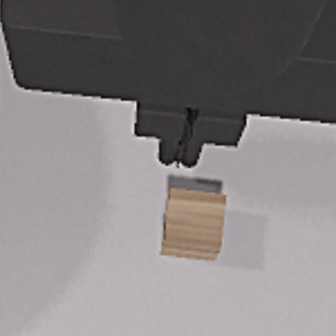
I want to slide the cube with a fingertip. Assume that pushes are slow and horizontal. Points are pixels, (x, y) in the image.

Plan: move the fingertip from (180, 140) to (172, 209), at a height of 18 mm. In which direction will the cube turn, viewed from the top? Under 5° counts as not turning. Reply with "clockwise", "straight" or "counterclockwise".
counterclockwise
